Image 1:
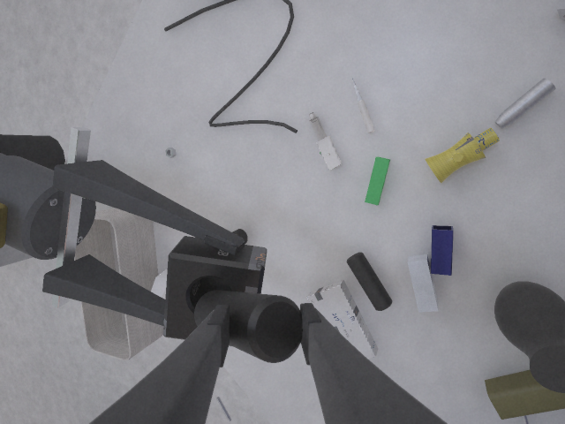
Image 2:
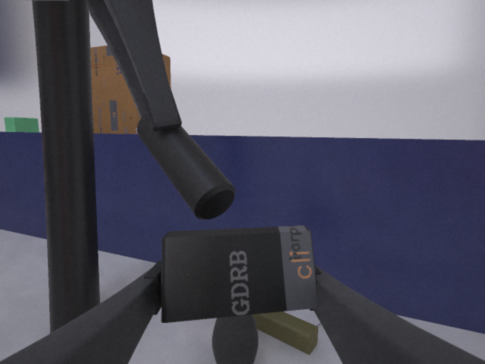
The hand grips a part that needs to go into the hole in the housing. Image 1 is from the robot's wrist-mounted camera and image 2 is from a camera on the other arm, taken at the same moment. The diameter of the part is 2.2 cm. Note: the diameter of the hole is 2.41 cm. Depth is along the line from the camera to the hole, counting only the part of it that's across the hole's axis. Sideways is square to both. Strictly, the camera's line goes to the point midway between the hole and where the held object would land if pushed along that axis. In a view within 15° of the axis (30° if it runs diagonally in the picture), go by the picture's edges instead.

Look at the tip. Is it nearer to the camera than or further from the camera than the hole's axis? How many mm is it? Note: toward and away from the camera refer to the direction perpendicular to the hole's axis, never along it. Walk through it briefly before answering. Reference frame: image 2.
Image 2: tip at (218, 205), hole at (221, 233)
Image 1: tip at (214, 312), hole at (210, 298)
Let g be the gap along the axis, d the offset away from image 2's camera, and s the offset to the right in image 2
s ≈ -1.2 mm
In image 2 it looks 12.8 mm out along the axis: 1.0 g - 0.07 d = 12.8
In image 1 it looks 4.3 mm across the axis (right is positive): 0.99 d + 0.14 s = 4.3
Solving: g = 13.1 mm, d = 4.5 mm
Answer: 4.5 mm further
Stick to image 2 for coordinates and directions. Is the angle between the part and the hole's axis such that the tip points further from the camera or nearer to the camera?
Nearer
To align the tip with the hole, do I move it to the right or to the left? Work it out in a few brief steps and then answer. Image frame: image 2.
Tip at (218, 205), hole at (221, 233)
Gap along the axis ≈ 13.2 mm
Pushed straight in, it lands at (219, 234)
Its miss has a component of 2.8 px to the left
Scale that way ≈ 2.31 px/mm
Offset = 2.8 / 2.31 = 1.2 mm
Answer: Right
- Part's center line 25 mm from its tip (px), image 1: (232, 316)
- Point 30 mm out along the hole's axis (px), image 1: (197, 332)
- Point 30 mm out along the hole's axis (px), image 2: (219, 166)
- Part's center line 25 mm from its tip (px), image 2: (191, 170)
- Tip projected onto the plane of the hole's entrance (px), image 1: (219, 298)
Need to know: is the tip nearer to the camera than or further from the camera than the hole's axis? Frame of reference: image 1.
Nearer
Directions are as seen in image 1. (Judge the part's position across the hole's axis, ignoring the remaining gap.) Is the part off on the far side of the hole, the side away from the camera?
No
